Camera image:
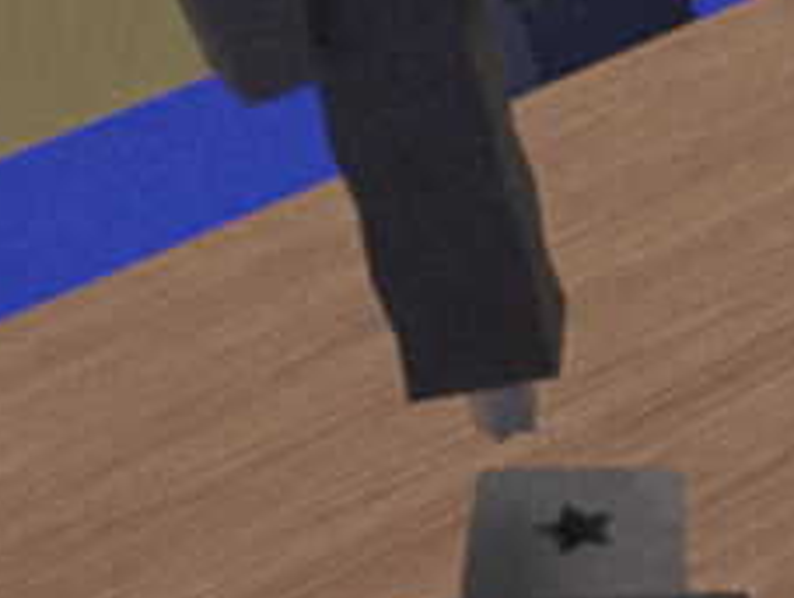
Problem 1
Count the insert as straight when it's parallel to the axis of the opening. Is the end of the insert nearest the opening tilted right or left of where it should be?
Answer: right
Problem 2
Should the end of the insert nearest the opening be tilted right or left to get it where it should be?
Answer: left
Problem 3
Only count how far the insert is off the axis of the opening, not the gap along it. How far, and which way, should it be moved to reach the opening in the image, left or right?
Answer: 4.3 mm right
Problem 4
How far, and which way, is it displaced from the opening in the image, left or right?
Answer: 4.3 mm left
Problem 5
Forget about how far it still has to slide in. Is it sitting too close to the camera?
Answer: No
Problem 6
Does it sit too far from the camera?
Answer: Yes.
